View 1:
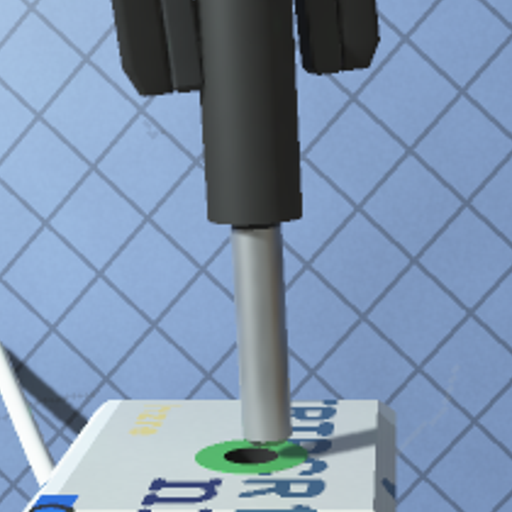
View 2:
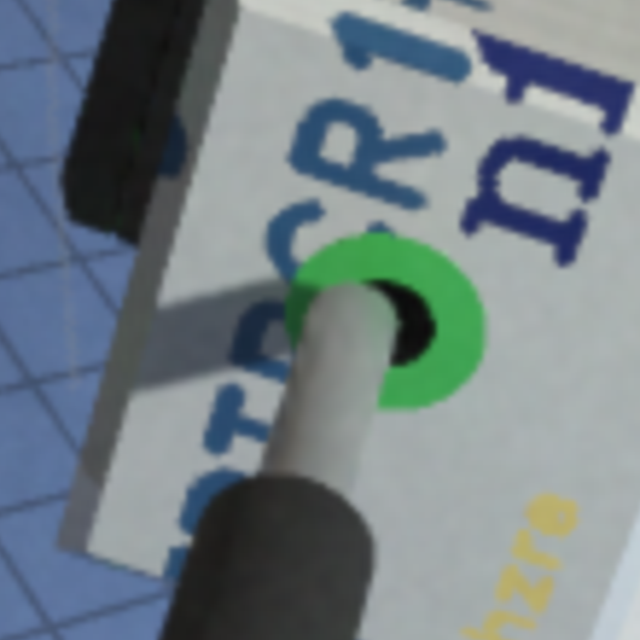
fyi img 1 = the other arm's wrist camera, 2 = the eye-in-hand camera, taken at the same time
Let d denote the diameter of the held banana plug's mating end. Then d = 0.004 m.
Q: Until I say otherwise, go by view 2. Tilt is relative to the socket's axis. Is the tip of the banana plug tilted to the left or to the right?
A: The tip is tilted to the left.
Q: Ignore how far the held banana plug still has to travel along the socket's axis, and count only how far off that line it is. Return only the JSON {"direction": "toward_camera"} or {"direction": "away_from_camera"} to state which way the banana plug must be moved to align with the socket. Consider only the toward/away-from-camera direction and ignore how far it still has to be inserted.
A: {"direction": "away_from_camera"}
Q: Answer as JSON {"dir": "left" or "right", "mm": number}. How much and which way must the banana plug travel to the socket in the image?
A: {"dir": "right", "mm": 1.4}
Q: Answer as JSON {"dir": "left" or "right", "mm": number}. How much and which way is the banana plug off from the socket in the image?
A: {"dir": "left", "mm": 1.4}
